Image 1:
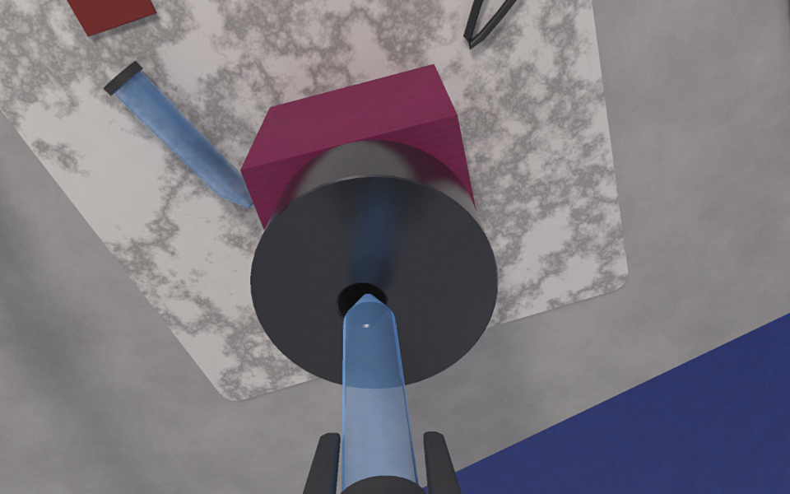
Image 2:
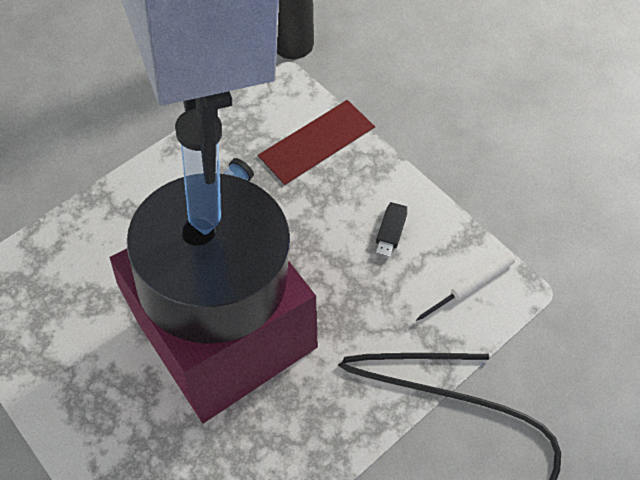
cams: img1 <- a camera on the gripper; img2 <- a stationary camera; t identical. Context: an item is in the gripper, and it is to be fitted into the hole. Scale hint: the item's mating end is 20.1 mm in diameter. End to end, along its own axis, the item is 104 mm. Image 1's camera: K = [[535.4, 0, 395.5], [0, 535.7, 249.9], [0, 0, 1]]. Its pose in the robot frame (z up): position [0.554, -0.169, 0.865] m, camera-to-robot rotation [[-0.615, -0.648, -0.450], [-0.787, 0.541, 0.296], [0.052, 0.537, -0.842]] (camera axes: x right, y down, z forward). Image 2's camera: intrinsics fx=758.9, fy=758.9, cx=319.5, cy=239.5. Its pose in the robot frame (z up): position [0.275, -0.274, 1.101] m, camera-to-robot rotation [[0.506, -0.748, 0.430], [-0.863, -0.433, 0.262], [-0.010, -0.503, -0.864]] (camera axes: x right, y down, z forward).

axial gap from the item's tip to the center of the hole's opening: 1.7 mm
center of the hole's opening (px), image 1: (362, 305)
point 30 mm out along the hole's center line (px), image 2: (195, 203)
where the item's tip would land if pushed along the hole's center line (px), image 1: (368, 296)
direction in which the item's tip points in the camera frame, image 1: [-0.08, -0.45, 0.89]
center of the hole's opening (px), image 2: (198, 231)
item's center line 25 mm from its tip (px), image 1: (370, 334)
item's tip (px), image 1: (368, 298)
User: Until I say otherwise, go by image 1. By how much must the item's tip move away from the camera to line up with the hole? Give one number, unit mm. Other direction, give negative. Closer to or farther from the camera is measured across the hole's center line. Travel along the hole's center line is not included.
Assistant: 4.3
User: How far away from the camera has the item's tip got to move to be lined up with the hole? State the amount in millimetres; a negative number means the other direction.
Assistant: 4.3
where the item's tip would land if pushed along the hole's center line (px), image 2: (205, 232)
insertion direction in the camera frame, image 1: [-0.03, -0.45, 0.89]
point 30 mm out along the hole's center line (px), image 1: (360, 349)
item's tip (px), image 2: (205, 231)
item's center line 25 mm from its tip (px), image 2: (204, 209)
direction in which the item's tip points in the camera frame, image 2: [-0.10, 0.51, 0.86]
